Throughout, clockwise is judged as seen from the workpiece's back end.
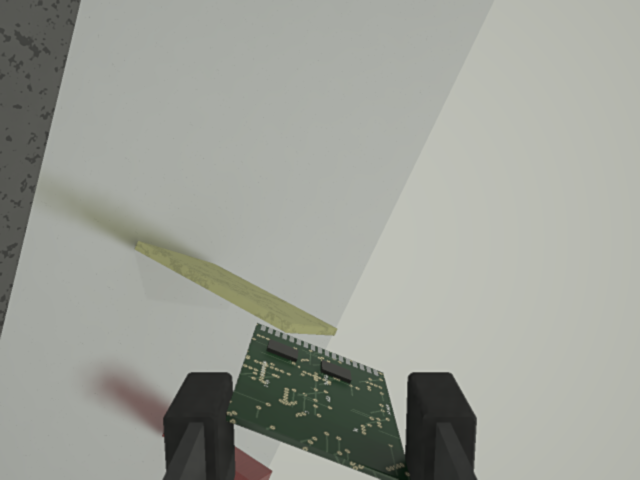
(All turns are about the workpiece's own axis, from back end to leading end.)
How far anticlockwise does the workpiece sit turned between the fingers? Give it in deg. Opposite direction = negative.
-23
